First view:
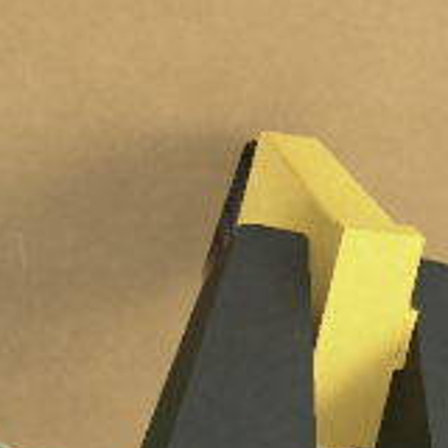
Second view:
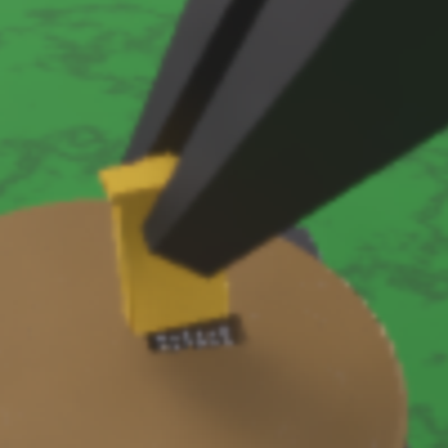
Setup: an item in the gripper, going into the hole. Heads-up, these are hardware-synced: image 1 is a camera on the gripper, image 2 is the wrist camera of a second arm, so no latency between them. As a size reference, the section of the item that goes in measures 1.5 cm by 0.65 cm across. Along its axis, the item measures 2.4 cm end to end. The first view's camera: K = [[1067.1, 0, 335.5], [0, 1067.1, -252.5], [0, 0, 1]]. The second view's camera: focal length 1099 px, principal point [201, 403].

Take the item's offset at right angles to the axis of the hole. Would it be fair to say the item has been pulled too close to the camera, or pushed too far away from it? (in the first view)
pulled
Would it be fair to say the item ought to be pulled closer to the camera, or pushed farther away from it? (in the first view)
pushed
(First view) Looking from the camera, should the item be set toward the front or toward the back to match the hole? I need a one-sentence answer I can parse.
It should be set toward the back.
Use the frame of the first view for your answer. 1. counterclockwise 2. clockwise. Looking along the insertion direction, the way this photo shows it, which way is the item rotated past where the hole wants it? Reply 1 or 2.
1
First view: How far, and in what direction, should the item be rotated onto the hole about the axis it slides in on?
3 degrees clockwise
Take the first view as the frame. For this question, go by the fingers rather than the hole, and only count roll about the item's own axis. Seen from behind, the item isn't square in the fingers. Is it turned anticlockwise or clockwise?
anticlockwise
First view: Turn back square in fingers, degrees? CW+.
+2°
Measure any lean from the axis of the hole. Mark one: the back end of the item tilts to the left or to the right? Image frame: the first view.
right
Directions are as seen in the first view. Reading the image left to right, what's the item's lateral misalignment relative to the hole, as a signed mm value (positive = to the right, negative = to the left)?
+1.8 mm
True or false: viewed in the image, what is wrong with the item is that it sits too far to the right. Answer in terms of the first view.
True
